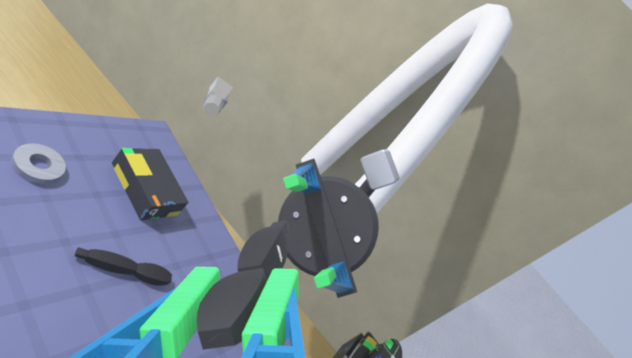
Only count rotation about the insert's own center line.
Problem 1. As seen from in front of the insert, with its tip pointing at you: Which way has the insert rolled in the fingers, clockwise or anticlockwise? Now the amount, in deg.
clockwise, 11°
